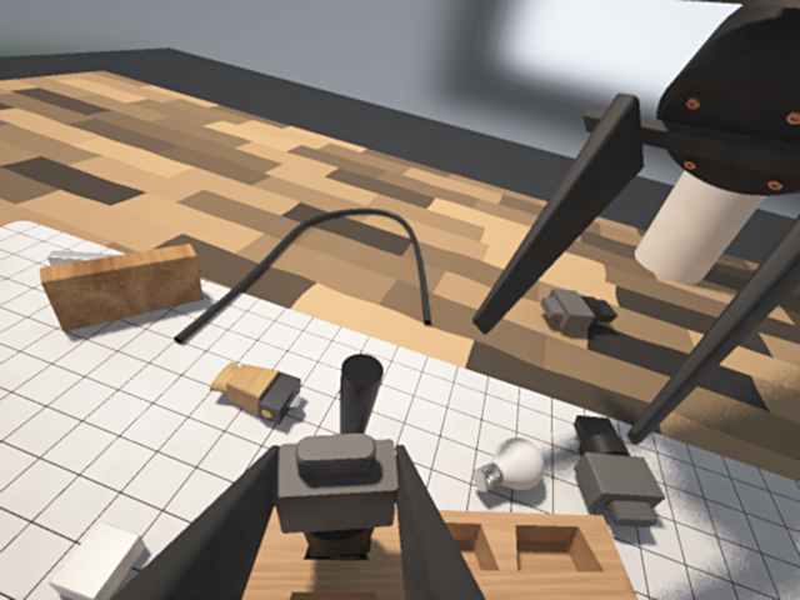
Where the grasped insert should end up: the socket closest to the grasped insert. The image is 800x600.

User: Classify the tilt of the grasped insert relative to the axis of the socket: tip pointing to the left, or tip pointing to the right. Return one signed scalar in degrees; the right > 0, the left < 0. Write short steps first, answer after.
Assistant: Tip at (340, 540)
50 mm back along its center line: (337, 470)
If it were straight, that would be at (353, 473)
The difference has a component of 17.0 px to the left
At about 3.19 px/mm, that's 17.0 / 3.19 = 5.3 mm
Its rear end leans asin(5.3 / 50) = 6° that way, so its tip points to the right
Final answer: 6

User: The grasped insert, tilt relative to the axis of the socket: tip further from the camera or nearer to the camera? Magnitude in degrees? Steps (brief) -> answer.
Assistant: Tip at (340, 540)
50 mm back along its center line: (337, 470)
If it were straight, that would be at (353, 473)
The difference has a component of 1.5 px further from the camera
At about 3.04 px/mm, that's 1.5 / 3.04 = 0.5 mm
Its rear end leans asin(0.5 / 50) = 1° that way, so its tip points nearer to the camera
Final answer: nearer, 1°

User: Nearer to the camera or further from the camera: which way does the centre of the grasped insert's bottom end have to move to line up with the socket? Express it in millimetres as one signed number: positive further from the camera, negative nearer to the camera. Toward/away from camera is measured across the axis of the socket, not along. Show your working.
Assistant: Tip at (340, 540), socket at (337, 542)
Gap along the axis ≈ 7.3 mm
Pushed straight in, it lands at (339, 548)
Its miss has a component of 5.6 px nearer to the camera
Scale that way ≈ 2.74 px/mm
Offset = 5.6 / 2.74 = 2.0 mm
Final answer: 2.0

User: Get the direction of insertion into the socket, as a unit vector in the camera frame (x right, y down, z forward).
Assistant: [-0.17, 0.78, 0.60]

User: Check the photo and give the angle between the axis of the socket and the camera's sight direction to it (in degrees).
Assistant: 21°
